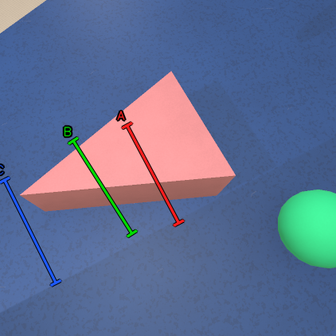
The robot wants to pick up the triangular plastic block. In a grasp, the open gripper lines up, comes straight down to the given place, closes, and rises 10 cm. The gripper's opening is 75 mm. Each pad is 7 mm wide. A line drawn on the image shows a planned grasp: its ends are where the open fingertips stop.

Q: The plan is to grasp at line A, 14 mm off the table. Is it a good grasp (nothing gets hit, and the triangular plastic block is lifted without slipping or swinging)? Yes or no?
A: Yes
